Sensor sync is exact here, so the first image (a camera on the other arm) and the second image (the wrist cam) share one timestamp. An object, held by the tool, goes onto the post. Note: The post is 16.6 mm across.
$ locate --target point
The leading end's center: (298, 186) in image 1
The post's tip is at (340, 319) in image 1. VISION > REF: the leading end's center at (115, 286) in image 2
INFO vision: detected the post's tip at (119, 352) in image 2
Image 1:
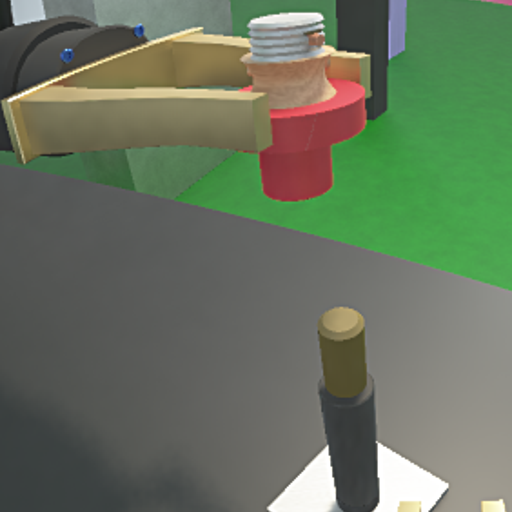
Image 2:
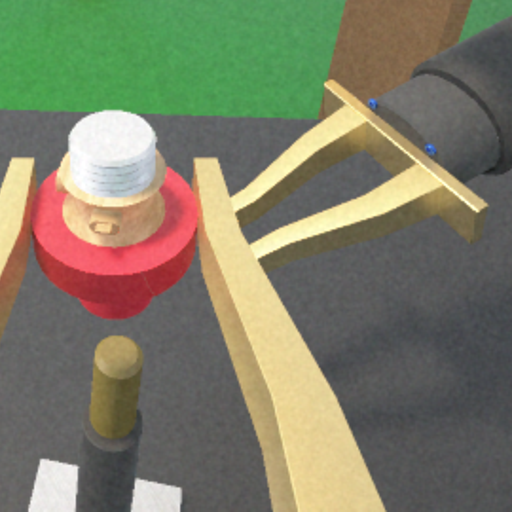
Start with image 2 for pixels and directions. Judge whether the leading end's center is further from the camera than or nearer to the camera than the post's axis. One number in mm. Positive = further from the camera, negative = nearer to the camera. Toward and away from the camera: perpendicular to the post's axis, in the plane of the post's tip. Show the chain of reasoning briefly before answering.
Image 2: leading end at (115, 286), post at (119, 352)
Image 1: leading end at (298, 186), post at (340, 319)
Let g be the gap along the axis, d the offset away from image 2's camera, and s the offset to the right in image 2
s ≈ -3.1 mm
In image 2 it looks 16.4 mm out along the axis: 0.62 g + 0.78 d + 0.01 s = 16.4
In image 1 it looks 42.8 mm out along the axis: 0.73 g - 0.44 d - 0.52 s = 42.8
Solving: g = 46.7 mm, d = -16.1 mm
=> -16.1
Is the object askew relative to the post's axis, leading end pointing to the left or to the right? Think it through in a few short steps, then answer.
Leading end at (115, 286)
50 mm back along its center line: (112, 145)
If it were straight, that would be at (129, 138)
The difference has a component of 15.8 px to the left
At about 4.05 px/mm, that's 15.8 / 4.05 = 3.9 mm
Its upper end leans asin(3.9 / 50) = 4° that way, so its leading end points to the right
=> right
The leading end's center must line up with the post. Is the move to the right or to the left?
right
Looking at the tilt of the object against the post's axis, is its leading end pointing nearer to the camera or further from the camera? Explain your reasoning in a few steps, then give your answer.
Leading end at (115, 286)
50 mm back along its center line: (112, 145)
If it were straight, that would be at (129, 138)
The difference has a component of 8.3 px nearer to the camera
At about 2.32 px/mm, that's 8.3 / 2.32 = 3.6 mm
Its upper end leans asin(3.6 / 50) = 4° that way, so its leading end points further from the camera
=> further
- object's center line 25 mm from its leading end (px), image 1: (291, 111)
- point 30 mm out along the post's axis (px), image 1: (334, 249)
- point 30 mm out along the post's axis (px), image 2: (126, 286)
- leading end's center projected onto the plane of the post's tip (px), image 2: (105, 395)
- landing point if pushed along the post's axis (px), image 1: (310, 298)
